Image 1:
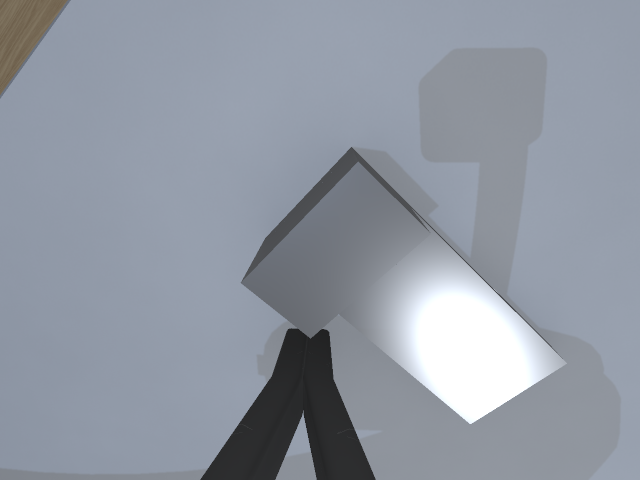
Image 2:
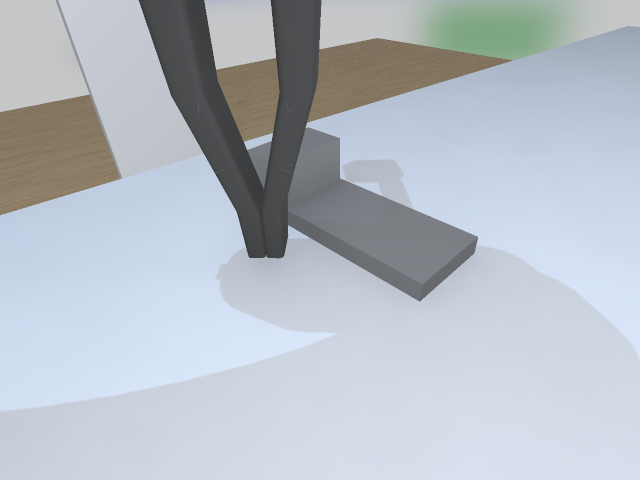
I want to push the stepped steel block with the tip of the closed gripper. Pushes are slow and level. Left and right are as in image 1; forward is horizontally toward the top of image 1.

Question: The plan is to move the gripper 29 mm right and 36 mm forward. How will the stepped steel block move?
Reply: It slides along with almost no turn.
